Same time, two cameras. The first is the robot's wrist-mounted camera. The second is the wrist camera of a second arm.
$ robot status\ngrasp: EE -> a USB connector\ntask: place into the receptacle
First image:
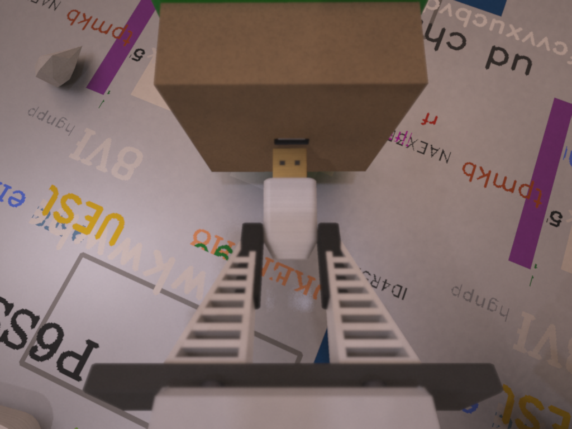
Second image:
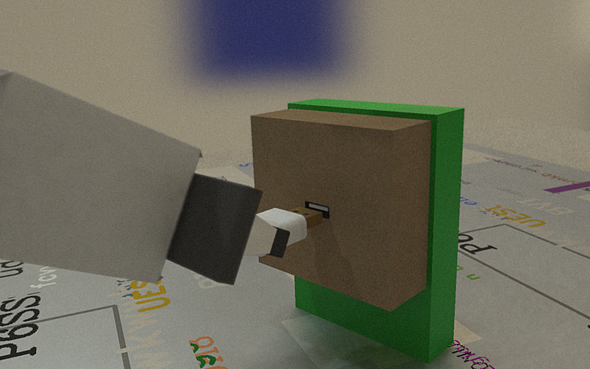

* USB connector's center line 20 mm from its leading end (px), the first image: (290, 203)
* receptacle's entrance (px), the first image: (291, 141)
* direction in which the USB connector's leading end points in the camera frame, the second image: [0.69, -0.22, 0.69]
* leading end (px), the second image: (311, 214)
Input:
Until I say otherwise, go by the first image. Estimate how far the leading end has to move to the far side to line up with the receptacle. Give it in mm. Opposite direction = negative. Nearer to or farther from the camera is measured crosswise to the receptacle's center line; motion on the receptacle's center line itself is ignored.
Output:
-1.3
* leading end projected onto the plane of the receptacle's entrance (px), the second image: (315, 212)
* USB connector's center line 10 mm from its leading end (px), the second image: (293, 221)
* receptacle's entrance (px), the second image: (317, 209)
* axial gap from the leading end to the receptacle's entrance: 2.7 mm
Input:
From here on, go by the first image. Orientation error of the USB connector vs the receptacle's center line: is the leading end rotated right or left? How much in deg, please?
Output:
0°
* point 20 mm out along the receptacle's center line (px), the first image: (292, 195)
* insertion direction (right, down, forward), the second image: [0.69, -0.22, 0.69]
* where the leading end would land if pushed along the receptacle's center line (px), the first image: (289, 143)
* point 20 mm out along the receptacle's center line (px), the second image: (281, 223)
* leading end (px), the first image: (289, 150)
